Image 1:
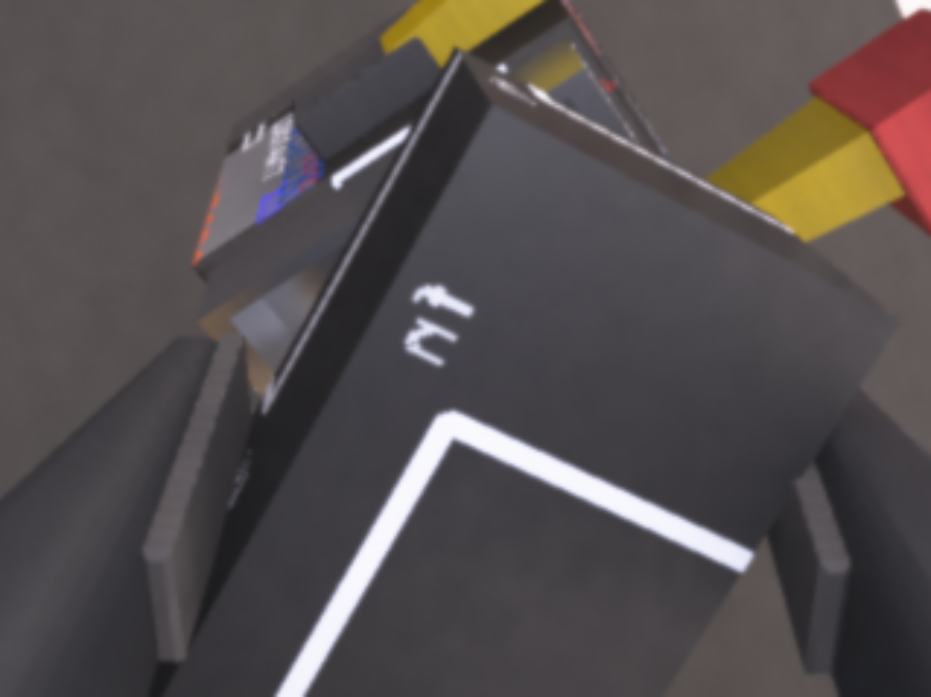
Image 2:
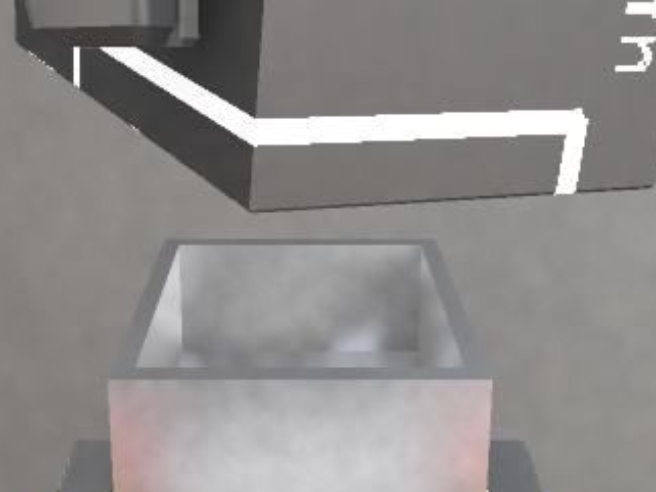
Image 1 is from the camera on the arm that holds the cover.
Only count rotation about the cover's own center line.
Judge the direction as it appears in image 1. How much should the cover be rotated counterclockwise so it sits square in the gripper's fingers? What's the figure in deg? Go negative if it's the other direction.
28.8
